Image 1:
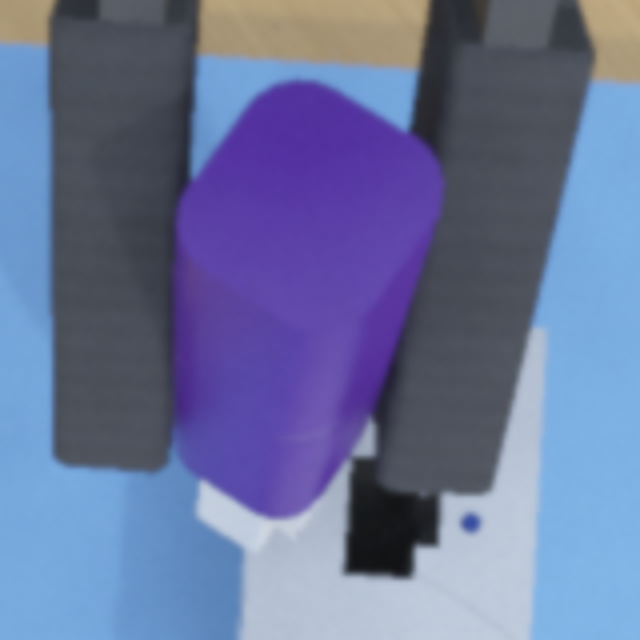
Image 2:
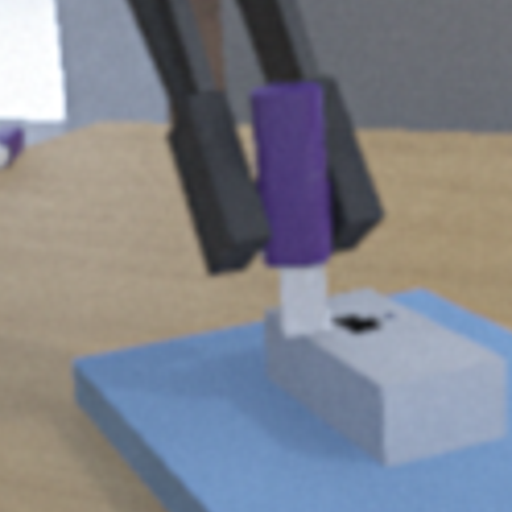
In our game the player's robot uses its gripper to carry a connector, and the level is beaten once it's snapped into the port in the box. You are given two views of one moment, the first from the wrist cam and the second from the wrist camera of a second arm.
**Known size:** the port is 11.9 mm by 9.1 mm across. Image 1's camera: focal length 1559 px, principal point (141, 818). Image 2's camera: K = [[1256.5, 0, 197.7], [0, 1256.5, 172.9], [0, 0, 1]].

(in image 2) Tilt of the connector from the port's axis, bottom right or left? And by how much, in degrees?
Right, 1°
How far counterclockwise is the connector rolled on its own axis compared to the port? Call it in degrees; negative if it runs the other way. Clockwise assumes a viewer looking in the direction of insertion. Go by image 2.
-30
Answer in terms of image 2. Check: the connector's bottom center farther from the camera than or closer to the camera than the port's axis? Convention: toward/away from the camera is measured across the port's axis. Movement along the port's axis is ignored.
Closer
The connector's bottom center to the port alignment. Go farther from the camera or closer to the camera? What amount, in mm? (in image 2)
Farther, 4 mm
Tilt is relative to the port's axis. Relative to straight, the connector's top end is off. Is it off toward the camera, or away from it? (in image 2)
away
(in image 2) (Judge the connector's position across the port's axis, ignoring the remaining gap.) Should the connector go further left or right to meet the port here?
right
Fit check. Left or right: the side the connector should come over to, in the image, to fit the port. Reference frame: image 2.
Right
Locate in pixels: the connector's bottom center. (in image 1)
(260, 487)
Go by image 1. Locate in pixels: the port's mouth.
(382, 517)
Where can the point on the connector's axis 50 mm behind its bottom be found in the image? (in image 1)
(308, 211)
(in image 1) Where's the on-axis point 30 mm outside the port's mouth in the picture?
(435, 399)
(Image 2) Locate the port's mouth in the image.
(355, 324)
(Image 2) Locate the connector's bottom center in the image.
(301, 327)
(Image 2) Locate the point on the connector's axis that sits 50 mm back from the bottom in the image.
(285, 93)
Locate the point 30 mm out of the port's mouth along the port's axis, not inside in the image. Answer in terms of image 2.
(349, 187)
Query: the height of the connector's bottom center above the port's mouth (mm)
1 mm
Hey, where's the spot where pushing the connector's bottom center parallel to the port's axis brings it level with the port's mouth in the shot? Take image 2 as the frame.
(301, 331)
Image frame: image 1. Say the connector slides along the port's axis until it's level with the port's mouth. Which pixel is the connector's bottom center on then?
(259, 490)
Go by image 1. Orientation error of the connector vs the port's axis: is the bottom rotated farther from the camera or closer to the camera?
Closer
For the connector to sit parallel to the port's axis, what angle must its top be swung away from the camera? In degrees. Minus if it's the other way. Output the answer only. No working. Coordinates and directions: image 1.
-2
